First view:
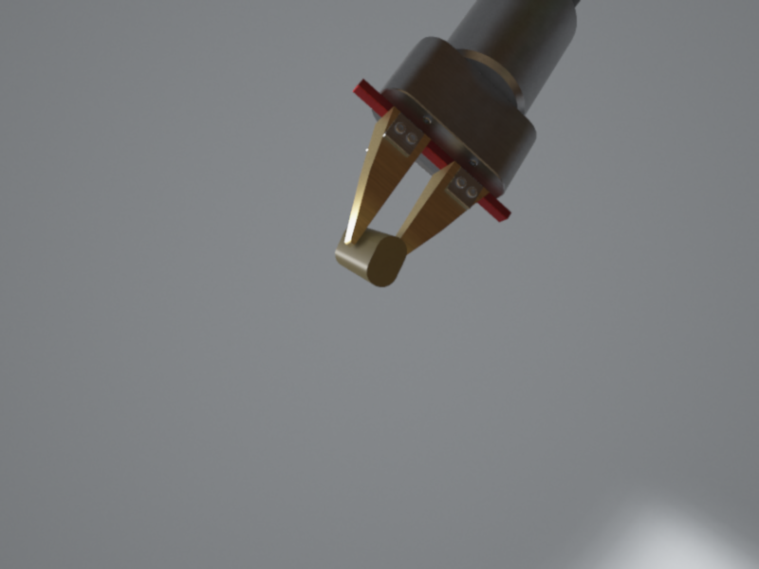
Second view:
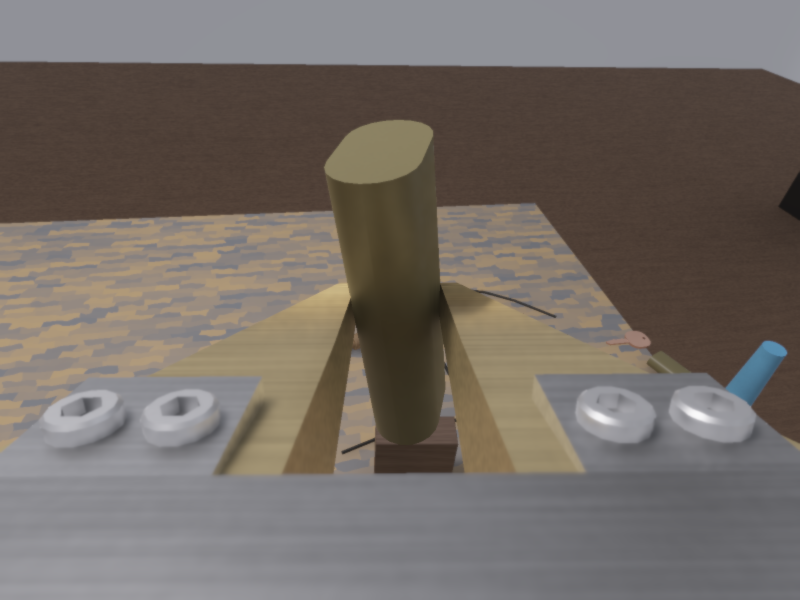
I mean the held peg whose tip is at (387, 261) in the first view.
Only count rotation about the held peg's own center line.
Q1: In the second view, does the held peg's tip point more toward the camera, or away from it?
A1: Away
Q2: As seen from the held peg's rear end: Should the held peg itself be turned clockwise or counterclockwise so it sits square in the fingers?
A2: Counterclockwise
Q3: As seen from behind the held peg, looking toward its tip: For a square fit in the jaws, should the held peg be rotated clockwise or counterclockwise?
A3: Counterclockwise
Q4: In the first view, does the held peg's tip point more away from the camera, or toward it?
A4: Toward
